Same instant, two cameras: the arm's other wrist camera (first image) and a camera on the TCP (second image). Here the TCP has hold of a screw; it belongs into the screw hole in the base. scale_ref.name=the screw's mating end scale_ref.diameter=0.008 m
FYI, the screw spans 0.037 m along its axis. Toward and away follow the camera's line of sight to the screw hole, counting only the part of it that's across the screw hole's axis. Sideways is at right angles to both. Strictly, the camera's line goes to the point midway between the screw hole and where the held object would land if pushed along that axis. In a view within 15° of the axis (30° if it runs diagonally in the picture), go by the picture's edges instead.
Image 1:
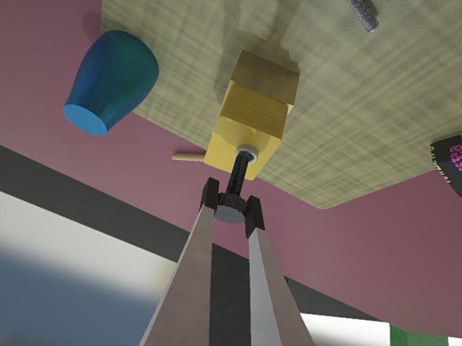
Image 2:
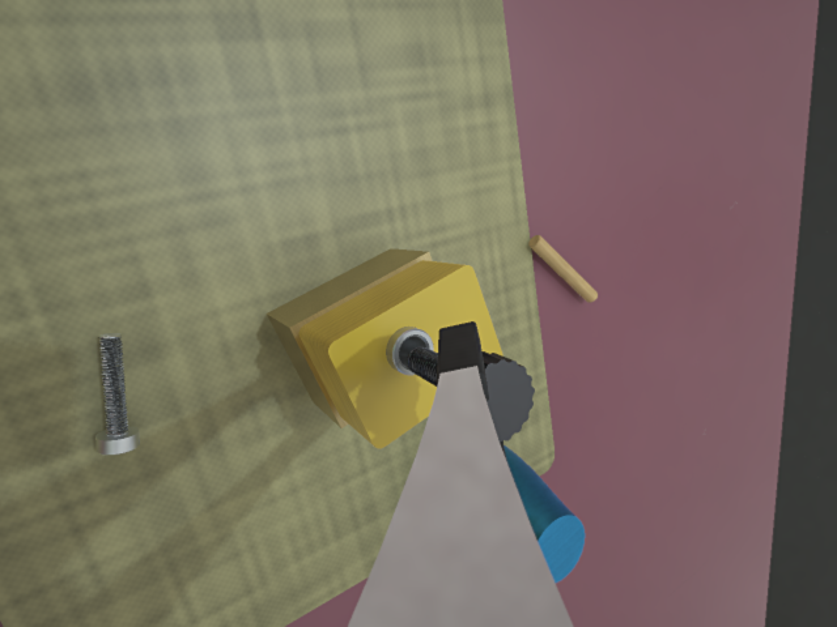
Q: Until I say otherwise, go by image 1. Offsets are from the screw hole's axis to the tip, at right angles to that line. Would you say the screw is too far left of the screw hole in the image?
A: Yes

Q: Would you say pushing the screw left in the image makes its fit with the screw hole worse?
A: Yes

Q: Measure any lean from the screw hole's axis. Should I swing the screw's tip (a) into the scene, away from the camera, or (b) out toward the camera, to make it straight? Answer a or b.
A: b

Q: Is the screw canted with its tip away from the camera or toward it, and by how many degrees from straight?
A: Tip away from the camera, 2.8°

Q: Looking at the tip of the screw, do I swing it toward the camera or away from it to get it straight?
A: Toward
